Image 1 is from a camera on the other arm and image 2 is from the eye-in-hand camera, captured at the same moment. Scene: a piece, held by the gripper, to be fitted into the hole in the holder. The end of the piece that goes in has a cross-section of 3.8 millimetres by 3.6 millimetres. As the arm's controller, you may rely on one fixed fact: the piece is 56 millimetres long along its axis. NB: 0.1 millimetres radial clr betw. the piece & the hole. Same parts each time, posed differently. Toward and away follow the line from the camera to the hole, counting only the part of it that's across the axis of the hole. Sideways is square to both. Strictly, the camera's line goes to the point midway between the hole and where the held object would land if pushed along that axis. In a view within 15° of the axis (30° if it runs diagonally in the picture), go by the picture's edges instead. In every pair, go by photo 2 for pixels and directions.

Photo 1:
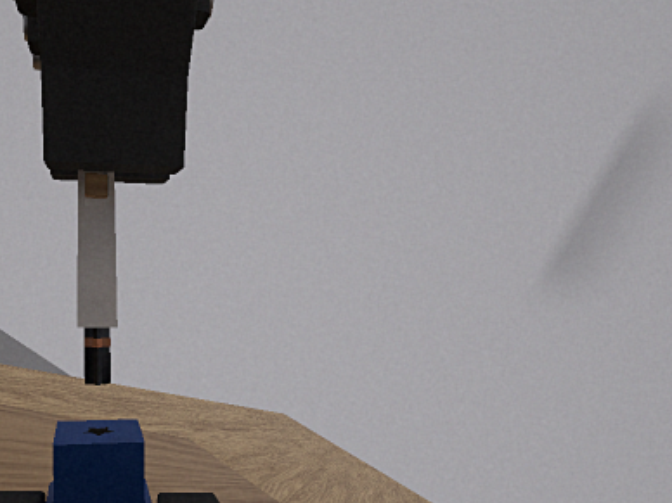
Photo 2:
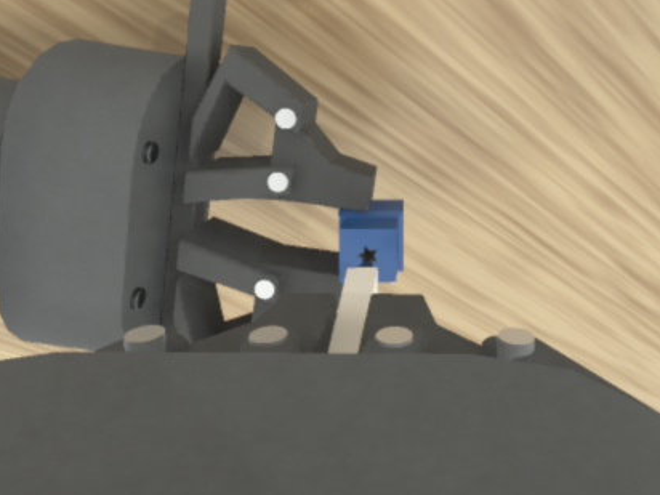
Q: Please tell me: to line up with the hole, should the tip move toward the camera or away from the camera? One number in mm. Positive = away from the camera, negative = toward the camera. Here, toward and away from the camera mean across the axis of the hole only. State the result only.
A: 0.1

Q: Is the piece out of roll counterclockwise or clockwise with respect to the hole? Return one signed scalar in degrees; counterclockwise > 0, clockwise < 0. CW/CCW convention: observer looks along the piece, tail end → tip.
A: 0.0

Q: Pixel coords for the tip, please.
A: [365, 266]

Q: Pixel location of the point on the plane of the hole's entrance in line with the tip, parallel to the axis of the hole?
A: [368, 255]

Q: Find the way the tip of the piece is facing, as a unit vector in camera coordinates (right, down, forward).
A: [-0.05, -0.16, 0.99]

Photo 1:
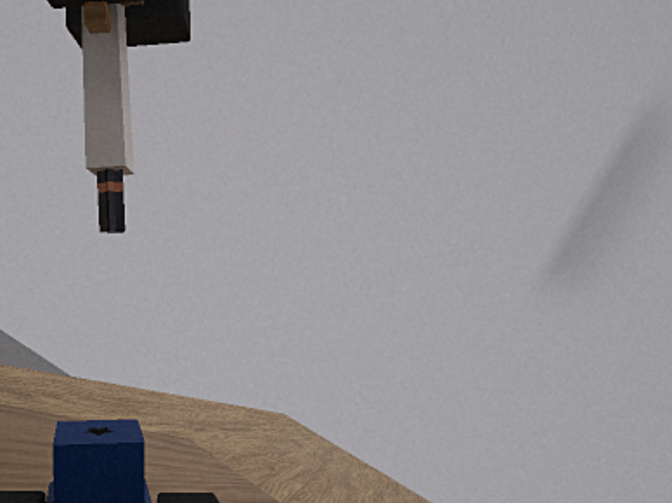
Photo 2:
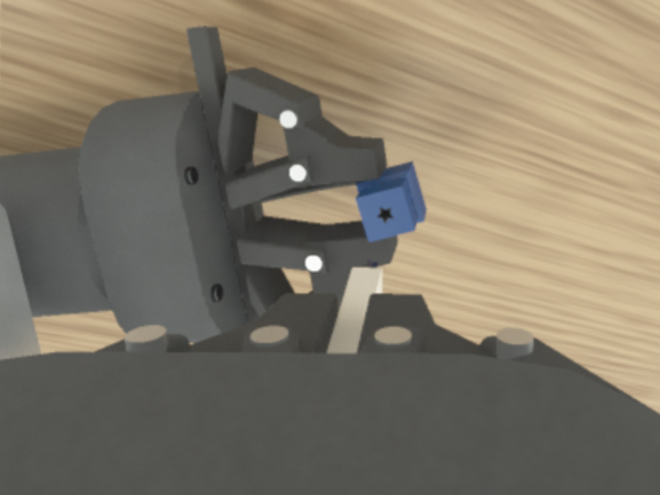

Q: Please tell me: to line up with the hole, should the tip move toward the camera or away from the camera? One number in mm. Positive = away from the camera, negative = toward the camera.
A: -1.8

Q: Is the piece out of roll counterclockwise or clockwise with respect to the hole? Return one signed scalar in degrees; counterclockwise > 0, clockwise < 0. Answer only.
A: -16.2

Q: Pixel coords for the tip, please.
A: [371, 266]

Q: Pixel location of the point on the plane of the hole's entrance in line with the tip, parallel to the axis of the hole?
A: [387, 222]

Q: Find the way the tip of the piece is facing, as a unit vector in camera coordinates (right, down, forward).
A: [-0.01, -0.16, 0.99]

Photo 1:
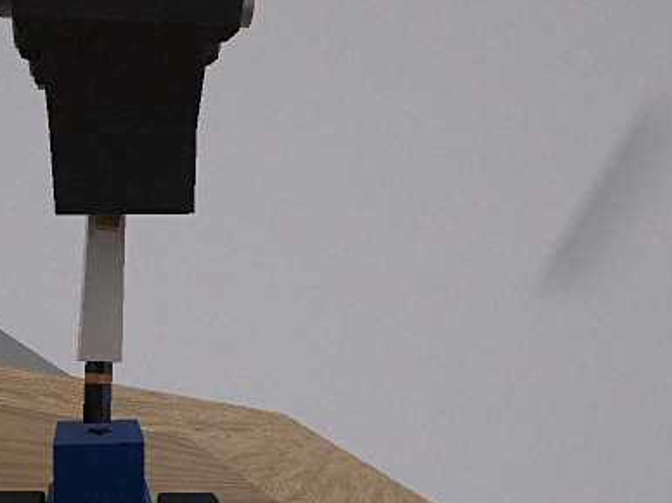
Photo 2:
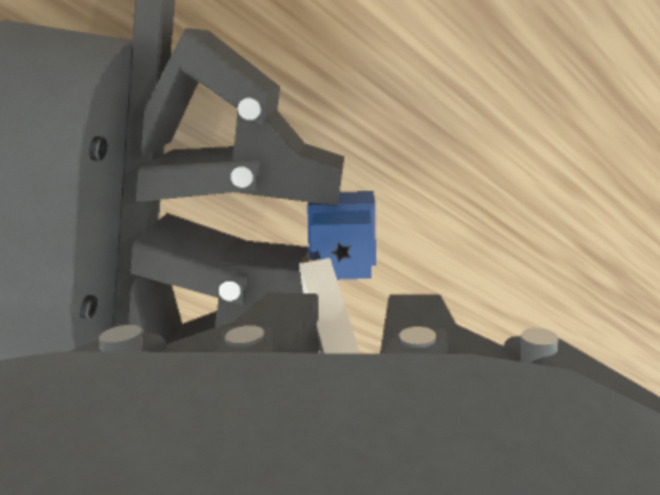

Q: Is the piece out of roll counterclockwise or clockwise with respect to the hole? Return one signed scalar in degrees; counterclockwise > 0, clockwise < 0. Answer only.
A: 5.2

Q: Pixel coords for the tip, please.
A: [311, 256]

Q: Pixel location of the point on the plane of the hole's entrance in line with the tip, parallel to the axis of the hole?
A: [312, 251]

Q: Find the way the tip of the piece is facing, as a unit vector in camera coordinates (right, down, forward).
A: [-0.32, -0.24, 0.92]

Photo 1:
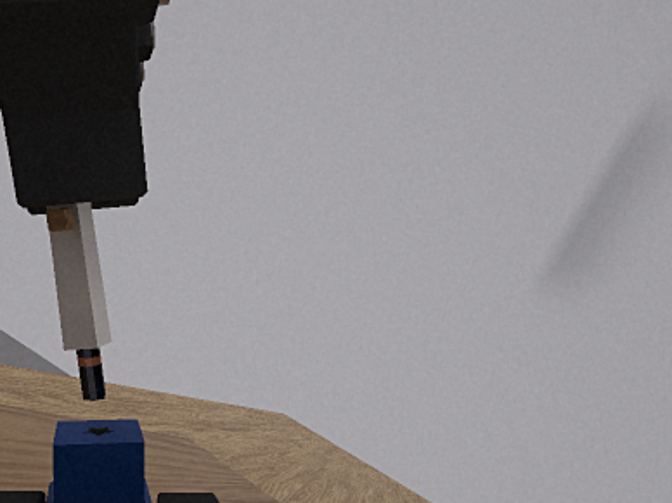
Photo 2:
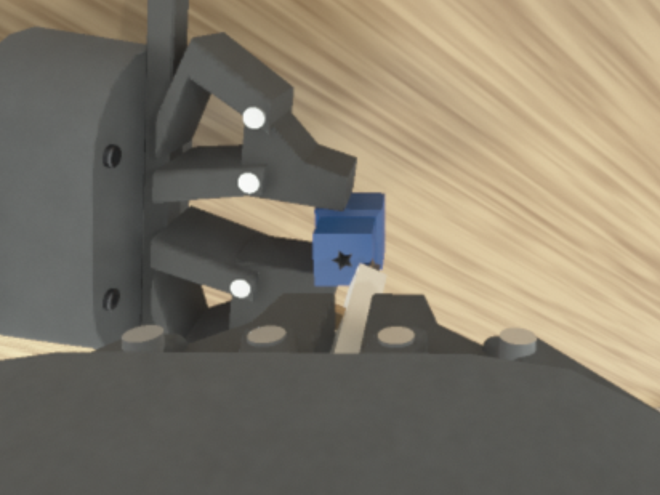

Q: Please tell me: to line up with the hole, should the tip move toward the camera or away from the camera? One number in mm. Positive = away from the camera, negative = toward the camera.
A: 1.8

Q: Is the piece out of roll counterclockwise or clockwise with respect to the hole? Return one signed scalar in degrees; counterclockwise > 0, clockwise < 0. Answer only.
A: -23.5

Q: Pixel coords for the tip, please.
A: [371, 266]

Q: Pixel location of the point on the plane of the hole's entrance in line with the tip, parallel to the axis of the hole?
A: [373, 259]

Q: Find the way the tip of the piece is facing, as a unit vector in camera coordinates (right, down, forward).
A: [-0.01, -0.16, 0.99]

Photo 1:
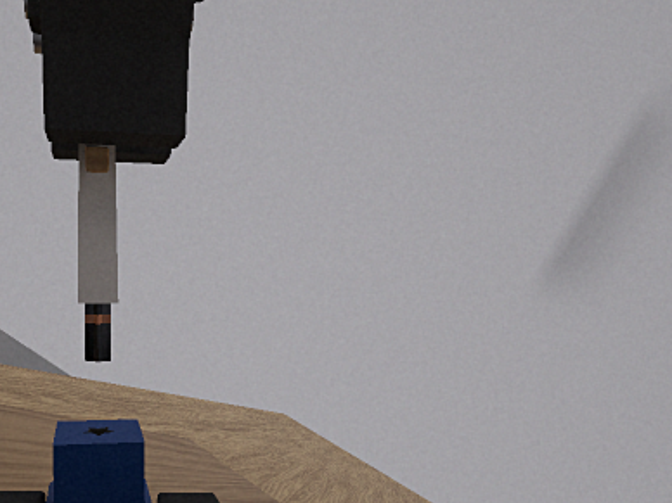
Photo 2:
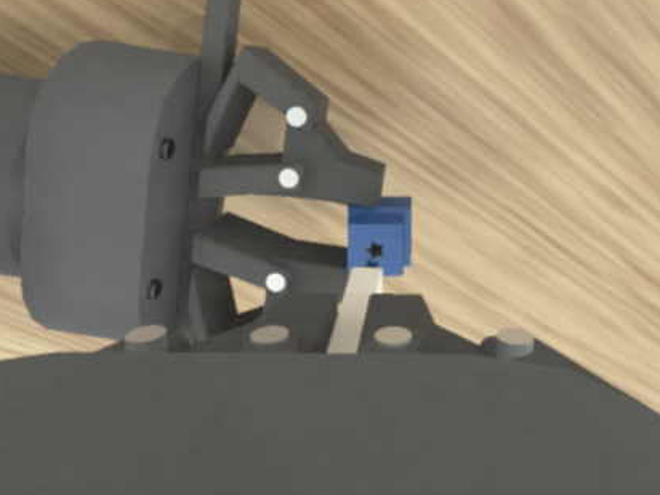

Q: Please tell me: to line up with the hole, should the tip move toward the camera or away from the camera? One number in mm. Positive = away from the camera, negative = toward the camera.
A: 0.0

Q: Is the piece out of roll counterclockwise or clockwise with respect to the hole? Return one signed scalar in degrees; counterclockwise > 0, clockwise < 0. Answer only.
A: 0.0

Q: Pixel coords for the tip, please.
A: [371, 266]

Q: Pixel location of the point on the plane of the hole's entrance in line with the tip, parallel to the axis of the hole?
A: [375, 250]

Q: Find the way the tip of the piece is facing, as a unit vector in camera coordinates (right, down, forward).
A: [-0.01, -0.16, 0.99]

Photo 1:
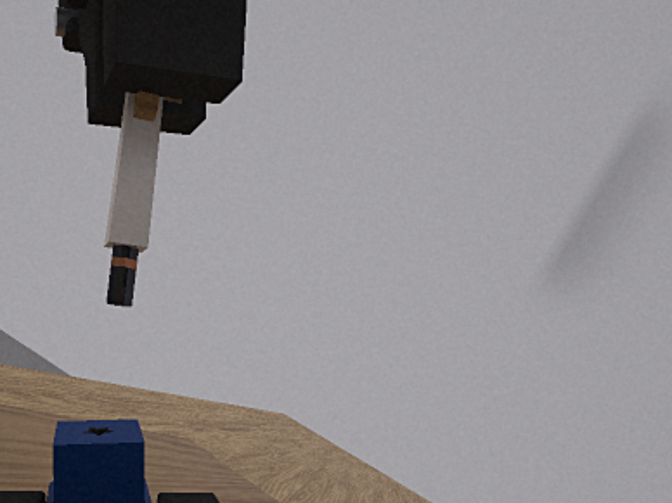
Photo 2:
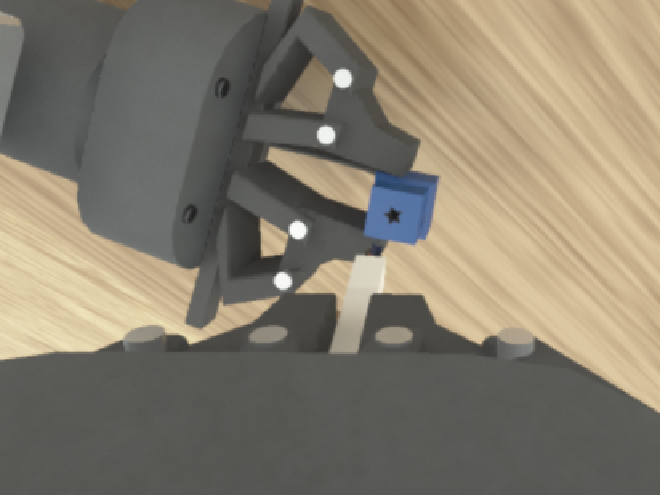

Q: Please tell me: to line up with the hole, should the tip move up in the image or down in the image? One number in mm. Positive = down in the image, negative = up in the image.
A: -2.9

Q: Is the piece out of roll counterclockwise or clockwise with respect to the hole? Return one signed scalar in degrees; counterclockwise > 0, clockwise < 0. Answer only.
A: 4.5

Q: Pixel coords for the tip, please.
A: [375, 250]

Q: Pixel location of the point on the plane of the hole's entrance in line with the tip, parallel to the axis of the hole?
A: [391, 227]

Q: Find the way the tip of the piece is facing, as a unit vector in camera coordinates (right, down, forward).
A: [0.01, -0.28, 0.96]
